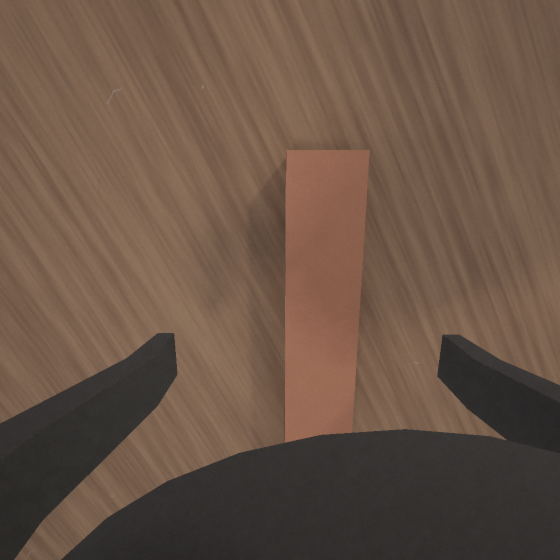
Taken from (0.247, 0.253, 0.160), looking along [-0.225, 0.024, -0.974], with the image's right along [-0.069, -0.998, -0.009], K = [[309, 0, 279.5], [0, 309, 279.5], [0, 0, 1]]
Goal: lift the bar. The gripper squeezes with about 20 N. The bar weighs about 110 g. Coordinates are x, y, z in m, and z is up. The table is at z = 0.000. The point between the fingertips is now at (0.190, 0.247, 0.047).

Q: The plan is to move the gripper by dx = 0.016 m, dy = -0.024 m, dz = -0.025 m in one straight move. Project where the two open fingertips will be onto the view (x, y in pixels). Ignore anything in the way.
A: (239, 295) and (465, 295)

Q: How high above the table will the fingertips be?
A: 0.022 m

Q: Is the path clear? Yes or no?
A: Yes

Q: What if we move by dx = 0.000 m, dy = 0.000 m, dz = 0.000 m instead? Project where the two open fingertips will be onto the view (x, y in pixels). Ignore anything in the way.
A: (174, 354) and (438, 355)

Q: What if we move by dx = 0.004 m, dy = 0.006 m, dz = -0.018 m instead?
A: (174, 329) and (407, 330)
